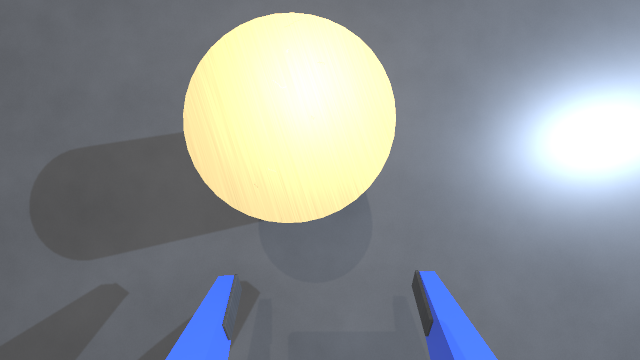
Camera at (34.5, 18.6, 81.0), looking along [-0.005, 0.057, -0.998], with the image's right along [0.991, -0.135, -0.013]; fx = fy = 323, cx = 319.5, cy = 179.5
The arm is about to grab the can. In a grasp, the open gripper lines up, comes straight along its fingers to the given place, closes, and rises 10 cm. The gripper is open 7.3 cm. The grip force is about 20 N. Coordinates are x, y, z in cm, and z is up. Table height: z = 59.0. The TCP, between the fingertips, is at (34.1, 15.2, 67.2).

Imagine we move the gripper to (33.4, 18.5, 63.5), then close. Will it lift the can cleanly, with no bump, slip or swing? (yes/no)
no

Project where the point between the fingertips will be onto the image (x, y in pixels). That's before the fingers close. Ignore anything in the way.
(305, 202)

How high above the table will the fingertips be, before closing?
4.5 cm

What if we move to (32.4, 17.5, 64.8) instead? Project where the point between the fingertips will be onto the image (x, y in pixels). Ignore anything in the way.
(284, 224)

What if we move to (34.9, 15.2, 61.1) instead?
(338, 252)

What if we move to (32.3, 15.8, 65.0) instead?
(288, 259)

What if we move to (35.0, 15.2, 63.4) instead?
(342, 259)

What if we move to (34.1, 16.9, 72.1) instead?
(318, 260)

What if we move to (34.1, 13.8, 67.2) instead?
(330, 311)

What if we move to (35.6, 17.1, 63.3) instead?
(348, 222)
